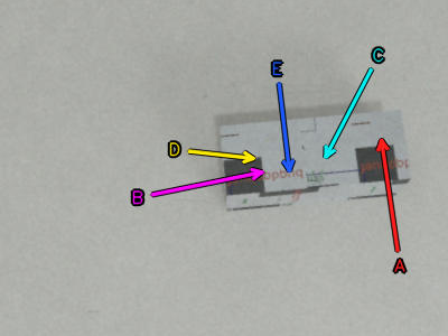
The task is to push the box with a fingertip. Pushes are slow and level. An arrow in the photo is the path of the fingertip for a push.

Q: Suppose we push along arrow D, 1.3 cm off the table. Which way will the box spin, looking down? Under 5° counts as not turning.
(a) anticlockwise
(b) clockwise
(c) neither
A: c
